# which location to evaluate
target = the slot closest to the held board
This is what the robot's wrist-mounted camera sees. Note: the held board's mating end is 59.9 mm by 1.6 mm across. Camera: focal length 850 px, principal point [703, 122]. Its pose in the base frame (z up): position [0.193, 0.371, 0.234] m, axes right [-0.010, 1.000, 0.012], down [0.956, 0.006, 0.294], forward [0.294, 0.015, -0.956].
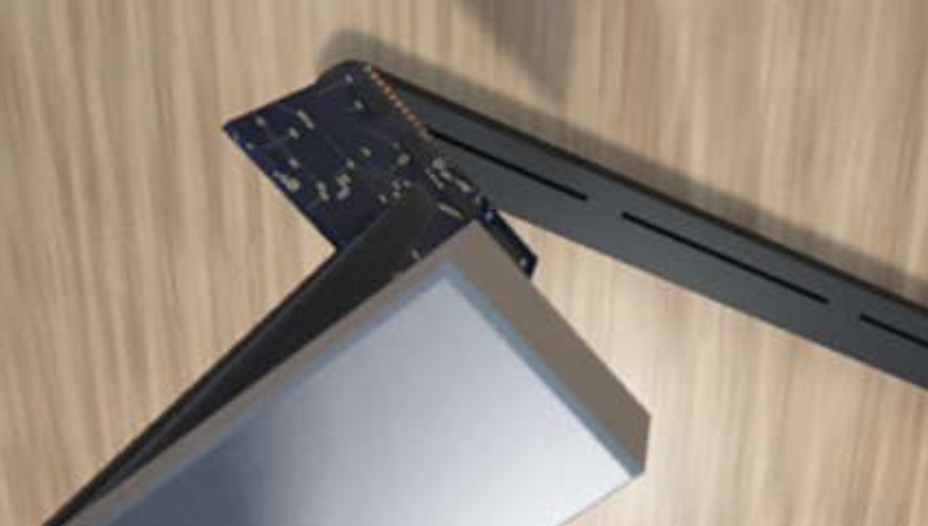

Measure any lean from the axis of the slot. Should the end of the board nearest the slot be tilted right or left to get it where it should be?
right

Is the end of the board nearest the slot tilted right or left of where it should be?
left

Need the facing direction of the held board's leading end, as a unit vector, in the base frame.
[0.08, -0.04, -1.00]

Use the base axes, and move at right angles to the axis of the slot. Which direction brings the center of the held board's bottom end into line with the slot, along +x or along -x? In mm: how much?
3.5 mm +x

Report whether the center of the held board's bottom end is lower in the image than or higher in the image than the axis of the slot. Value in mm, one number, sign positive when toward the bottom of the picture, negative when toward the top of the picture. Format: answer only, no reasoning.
-3.5

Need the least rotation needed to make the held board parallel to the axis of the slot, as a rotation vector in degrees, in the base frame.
[2, 4, 0]

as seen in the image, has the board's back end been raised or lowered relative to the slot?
it's been raised.

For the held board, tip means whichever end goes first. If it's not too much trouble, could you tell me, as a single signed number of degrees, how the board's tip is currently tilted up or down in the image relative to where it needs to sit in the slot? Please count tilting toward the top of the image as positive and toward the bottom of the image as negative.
-4°

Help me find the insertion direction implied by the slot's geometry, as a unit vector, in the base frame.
[0.00, 0.00, -1.00]

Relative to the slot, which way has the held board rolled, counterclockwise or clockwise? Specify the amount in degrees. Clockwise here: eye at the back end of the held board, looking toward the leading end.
27° clockwise

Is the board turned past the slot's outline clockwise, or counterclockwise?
clockwise
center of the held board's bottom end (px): [452, 164]
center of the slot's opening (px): [476, 152]
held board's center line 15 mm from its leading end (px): [435, 183]
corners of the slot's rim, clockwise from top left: [366, 100], [586, 195], [583, 201], [363, 107]
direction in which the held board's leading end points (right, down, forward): [-0.05, -0.22, 0.97]
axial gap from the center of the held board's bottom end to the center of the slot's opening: 18.6 mm
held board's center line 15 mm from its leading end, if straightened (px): [433, 188]
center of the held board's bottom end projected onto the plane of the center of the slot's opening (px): [472, 139]
